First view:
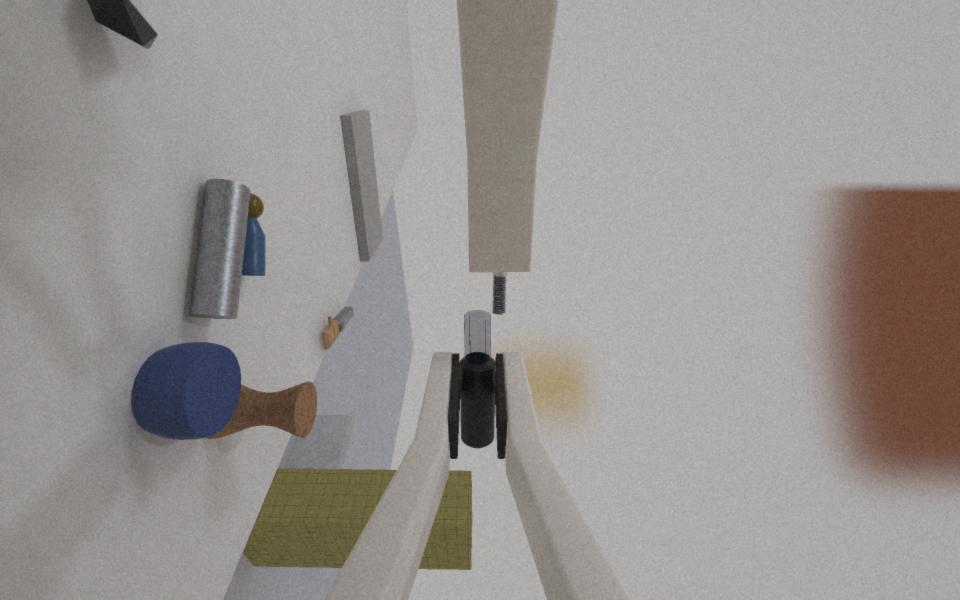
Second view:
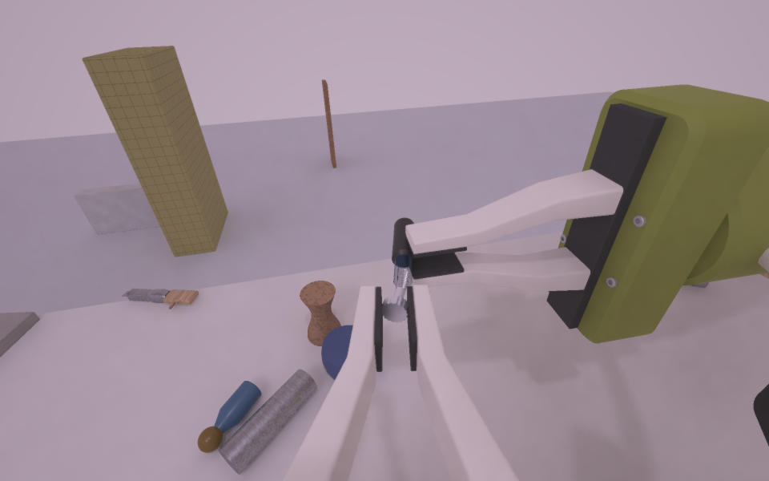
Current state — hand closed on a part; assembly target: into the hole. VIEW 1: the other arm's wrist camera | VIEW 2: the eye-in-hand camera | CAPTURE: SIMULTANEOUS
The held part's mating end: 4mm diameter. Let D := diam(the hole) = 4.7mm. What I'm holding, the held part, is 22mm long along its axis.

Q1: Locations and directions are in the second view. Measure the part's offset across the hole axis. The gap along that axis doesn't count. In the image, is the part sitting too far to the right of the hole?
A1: Yes
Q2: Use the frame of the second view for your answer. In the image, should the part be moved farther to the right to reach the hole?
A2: No
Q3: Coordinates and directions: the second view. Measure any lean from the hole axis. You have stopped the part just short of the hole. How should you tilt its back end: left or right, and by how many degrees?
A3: Right, 9.5°
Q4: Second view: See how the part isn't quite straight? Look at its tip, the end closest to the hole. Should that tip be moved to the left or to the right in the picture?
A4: Left
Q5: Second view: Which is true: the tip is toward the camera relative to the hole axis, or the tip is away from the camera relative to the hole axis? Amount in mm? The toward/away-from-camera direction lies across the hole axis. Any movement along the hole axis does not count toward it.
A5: 6 mm toward
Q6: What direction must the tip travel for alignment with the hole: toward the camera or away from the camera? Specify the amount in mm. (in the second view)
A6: 6 mm away
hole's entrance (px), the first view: [477, 315]
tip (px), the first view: [498, 313]
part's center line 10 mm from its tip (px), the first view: [499, 278]
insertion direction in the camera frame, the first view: [0.00, 0.93, 0.36]
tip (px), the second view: [405, 272]
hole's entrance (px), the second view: [402, 281]
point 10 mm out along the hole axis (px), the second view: [402, 299]
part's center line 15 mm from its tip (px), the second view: [398, 298]
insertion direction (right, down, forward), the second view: [0.07, -0.56, 0.82]
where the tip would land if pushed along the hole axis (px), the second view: [405, 270]
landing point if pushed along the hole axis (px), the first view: [498, 317]
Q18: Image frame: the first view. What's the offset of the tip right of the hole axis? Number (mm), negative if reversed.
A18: 6
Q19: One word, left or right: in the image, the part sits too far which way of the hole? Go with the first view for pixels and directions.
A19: right
